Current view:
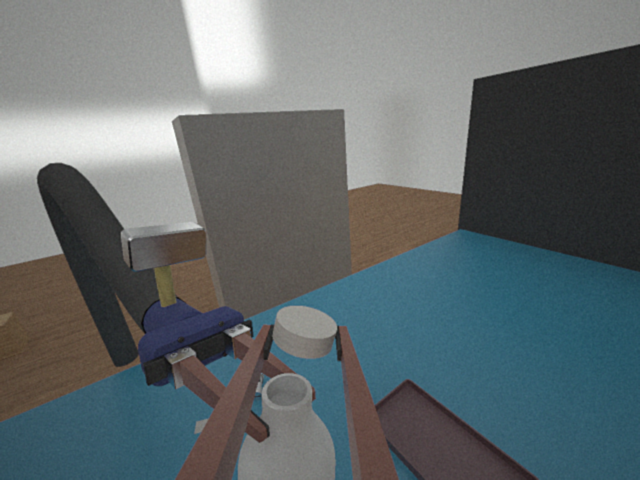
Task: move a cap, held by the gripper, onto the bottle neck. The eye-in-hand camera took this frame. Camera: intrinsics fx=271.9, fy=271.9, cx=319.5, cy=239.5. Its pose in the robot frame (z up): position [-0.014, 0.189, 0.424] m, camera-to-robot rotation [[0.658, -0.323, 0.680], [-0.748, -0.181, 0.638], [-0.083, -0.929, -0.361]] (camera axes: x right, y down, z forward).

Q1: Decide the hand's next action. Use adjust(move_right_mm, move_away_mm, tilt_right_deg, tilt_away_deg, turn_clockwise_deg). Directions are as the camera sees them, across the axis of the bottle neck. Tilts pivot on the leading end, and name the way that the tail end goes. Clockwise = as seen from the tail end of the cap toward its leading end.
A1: adjust(-8.4, -1.3, -12, 0, 0)

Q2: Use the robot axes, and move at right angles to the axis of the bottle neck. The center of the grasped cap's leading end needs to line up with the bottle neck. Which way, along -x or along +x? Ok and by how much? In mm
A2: -x, 6.9 mm

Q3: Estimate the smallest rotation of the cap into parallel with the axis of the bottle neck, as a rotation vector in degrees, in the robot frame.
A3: [-8, -9, 2]

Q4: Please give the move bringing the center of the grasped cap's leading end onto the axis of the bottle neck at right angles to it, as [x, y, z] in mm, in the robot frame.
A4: [-6.9, 4.8, 1.2]
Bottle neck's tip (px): (287, 389)
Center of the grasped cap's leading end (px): (302, 339)
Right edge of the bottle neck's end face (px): (310, 388)
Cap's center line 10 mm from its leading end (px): (306, 322)
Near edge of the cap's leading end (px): (303, 358)
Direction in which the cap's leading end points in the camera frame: [-0.23, 0.95, 0.19]
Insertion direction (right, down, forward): [-0.02, 0.98, 0.21]
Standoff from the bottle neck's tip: 30.3 mm
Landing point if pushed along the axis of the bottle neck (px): (302, 387)
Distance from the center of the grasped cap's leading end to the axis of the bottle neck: 8.5 mm
